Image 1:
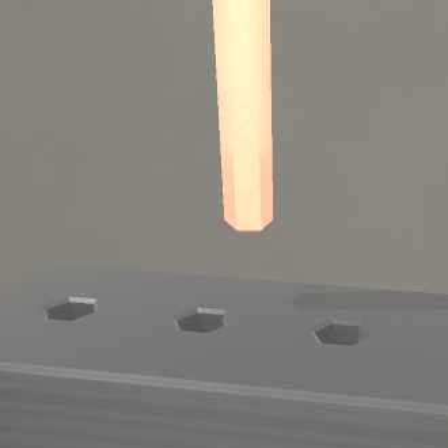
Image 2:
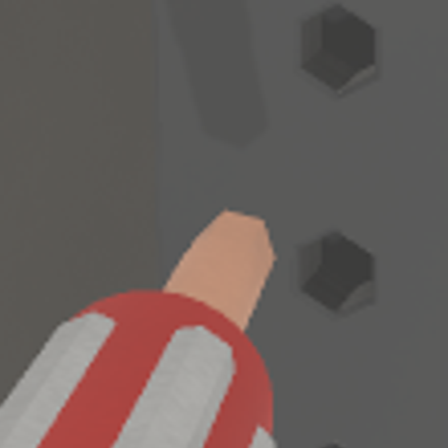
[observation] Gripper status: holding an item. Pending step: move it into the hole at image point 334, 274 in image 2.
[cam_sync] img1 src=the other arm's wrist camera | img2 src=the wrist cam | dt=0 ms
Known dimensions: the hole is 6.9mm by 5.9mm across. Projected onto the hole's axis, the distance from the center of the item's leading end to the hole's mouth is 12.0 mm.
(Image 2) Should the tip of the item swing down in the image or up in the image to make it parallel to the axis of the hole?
up
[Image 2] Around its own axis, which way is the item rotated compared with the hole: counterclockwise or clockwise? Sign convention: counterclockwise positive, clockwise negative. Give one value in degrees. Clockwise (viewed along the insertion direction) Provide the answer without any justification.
17
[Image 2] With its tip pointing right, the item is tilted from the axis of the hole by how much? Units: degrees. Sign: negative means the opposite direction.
-10
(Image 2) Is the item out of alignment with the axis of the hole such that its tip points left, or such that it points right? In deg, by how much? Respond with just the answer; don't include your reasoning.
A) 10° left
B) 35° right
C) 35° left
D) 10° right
A
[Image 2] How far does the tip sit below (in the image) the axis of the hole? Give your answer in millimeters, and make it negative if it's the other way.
-6
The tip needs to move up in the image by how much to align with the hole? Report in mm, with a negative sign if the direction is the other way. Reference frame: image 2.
-6
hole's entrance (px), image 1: x=202, y=319
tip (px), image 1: x=248, y=222
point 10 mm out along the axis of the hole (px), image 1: x=195, y=246
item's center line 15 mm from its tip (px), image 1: x=245, y=107
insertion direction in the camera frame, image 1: [-0.01, 0.90, 0.44]
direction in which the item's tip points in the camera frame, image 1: [-0.06, 0.80, 0.59]
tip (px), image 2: x=236, y=247
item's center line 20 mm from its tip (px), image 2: x=201, y=314
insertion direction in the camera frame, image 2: [0.17, -0.36, 0.92]
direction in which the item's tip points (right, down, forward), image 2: [0.00, -0.29, 0.96]
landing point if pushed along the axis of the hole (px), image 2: x=279, y=203
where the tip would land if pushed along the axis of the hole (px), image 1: x=254, y=308
